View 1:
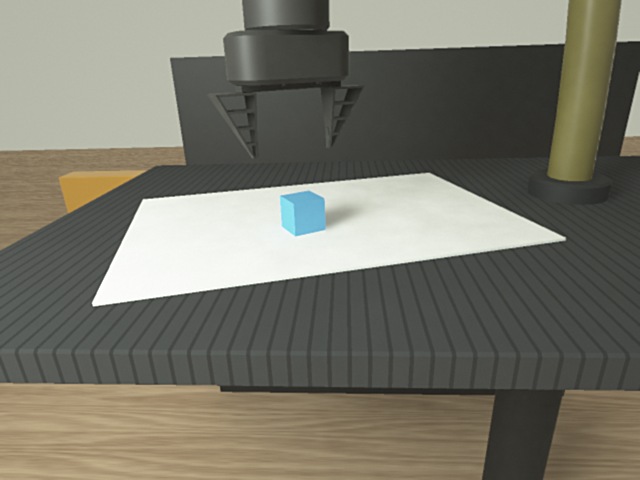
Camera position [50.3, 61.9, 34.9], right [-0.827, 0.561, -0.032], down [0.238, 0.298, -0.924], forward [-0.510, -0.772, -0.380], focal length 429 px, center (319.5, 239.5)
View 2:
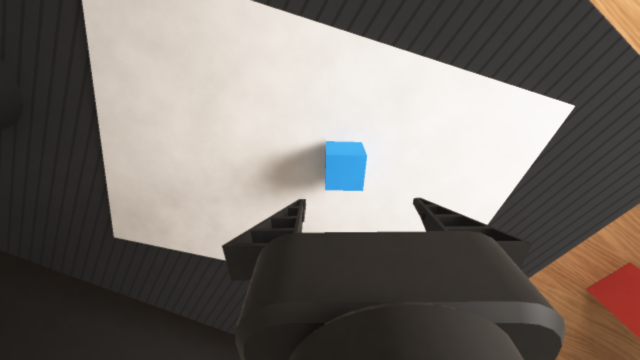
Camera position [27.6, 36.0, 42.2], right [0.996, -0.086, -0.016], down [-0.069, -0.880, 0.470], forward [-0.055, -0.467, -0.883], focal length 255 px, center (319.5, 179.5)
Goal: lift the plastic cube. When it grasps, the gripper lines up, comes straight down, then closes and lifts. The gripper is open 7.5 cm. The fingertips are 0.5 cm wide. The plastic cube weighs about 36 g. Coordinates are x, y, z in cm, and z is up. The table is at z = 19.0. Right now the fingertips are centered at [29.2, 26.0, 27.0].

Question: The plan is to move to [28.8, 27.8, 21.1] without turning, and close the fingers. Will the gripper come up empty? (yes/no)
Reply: no

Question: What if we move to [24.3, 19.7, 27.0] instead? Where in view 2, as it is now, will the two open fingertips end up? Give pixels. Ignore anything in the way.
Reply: [256, 269] and [346, 268]

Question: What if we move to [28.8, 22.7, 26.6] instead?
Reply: [306, 234] and [402, 233]

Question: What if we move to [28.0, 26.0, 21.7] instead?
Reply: [296, 170] and [380, 169]

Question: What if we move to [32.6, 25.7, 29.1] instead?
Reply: [358, 220] and [477, 219]
